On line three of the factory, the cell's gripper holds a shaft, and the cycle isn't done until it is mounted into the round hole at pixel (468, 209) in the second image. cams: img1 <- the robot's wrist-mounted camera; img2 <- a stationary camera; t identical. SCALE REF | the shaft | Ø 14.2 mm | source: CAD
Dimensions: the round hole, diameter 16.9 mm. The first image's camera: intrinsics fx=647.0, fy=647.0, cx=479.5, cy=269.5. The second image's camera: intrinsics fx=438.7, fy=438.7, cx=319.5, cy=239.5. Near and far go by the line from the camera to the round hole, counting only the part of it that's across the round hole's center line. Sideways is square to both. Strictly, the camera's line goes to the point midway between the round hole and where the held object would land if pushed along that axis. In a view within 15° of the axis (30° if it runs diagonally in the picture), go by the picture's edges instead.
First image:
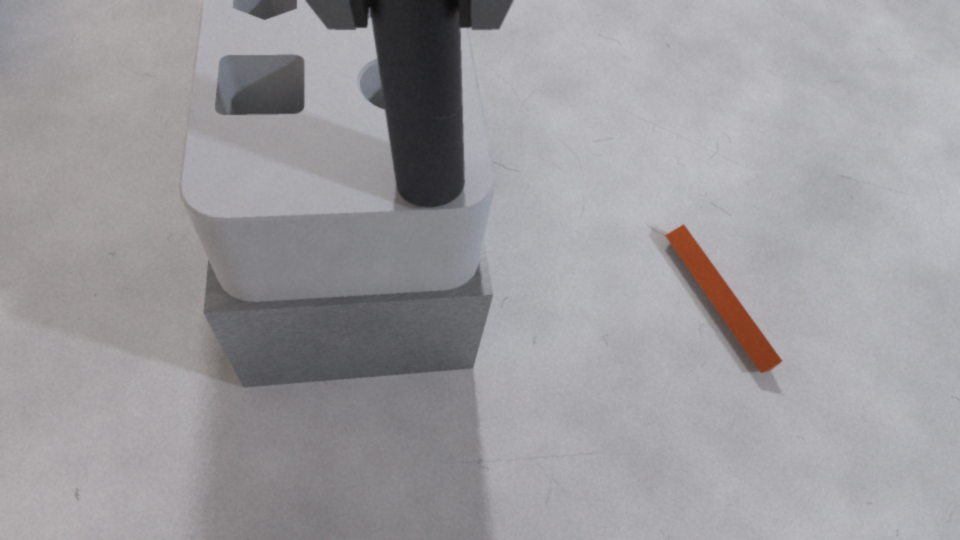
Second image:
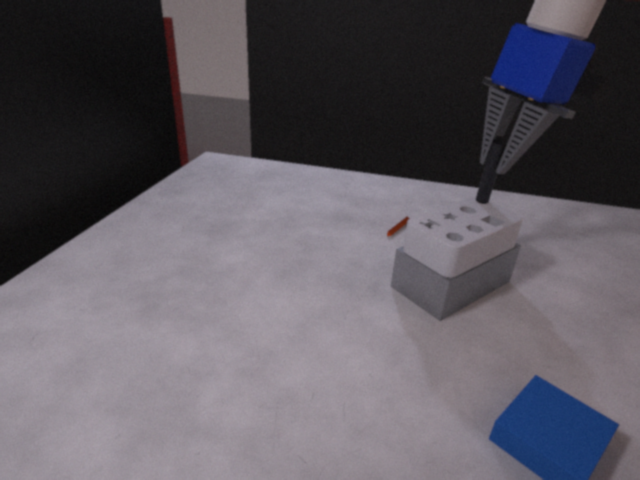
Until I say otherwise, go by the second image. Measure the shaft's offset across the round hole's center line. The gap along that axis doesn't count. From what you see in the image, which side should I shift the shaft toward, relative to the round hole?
The left
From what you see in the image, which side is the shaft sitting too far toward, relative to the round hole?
The right
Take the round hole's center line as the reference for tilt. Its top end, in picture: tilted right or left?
right
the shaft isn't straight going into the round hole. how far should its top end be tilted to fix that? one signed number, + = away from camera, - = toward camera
+8°
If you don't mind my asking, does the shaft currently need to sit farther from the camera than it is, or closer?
closer
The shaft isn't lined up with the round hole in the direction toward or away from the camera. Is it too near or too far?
Too far
